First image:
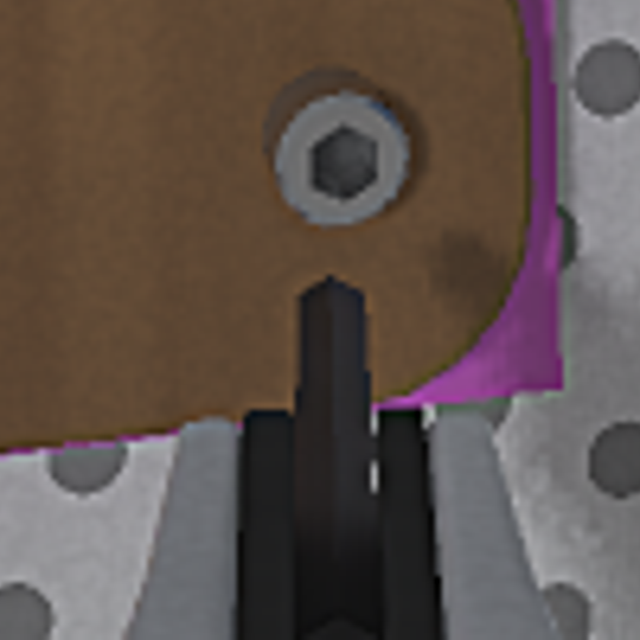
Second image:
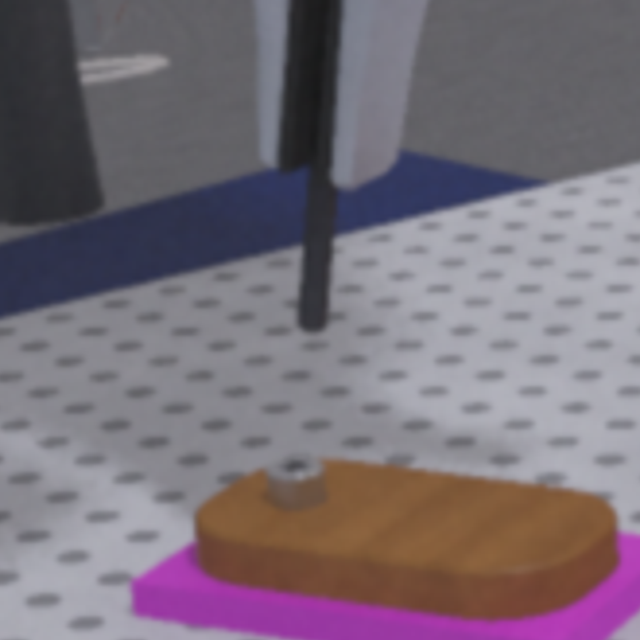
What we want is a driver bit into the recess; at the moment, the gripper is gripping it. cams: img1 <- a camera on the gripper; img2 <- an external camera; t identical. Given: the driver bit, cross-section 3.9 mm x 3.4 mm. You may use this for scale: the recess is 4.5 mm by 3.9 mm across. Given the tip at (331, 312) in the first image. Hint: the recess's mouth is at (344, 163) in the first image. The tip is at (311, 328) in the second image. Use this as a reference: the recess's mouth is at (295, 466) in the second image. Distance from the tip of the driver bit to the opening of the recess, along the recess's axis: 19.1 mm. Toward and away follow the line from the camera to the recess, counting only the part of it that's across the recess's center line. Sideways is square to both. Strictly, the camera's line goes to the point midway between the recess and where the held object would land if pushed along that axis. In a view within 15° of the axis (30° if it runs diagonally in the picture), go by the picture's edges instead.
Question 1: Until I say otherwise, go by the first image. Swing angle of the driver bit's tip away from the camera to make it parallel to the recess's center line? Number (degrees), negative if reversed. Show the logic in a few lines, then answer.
Tip at (331, 312)
20 mm back along its center line: (336, 518)
If it were straight, that would be at (425, 515)
The difference has a component of 39.0 px toward the camera
At about 22.6 px/mm, that's 39.0 / 22.6 = 1.7 mm
Its tail end leans asin(1.7 / 20) = 5° that way, so its tip points away from the camera
Answer: -5

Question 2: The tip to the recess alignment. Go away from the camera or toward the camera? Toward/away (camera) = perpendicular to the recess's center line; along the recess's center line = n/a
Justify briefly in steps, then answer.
The first image: tip at (331, 312), recess at (344, 163)
The second image: tip at (311, 328), recess at (295, 466)
Let g be the gap along the axis, d the offset away from the first image's camera, and s the offset to the right in the first image
s ≈ -4.0 mm
In the first image it looks 5.6 mm out along the axis: 0.41 g + 0.91 d + 0.03 s = 5.6
In the second image it looks 17.0 mm out along the axis: 0.94 g + 0.33 d + 0.04 s = 17.0
Solving: g = 19.1 mm, d = -2.3 mm
Answer: Away

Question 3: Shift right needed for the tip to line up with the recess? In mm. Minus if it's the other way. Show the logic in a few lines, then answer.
Tip at (331, 312), recess at (344, 163)
Gap along the axis ≈ 19.1 mm
Pushed straight in, it lands at (263, 165)
Its miss has a component of 73.2 px left
Scale that way ≈ 18.2 px/mm
Offset = 73.2 / 18.2 = 4.0 mm
Answer: 4.0

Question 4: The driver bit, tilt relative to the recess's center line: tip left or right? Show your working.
Tip at (331, 312)
20 mm back along its center line: (336, 518)
If it were straight, that would be at (425, 515)
The difference has a component of 81.3 px left
At about 24.3 px/mm, that's 81.3 / 24.3 = 3.3 mm
Its tail end leans asin(3.3 / 20) = 9° that way, so its tip points right
Answer: Right
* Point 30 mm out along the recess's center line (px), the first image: (477, 411)
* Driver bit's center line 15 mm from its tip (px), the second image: (320, 216)
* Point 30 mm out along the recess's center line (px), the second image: (273, 240)
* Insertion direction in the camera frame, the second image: [0.02, 0.90, 0.44]
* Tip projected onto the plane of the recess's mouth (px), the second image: (324, 471)
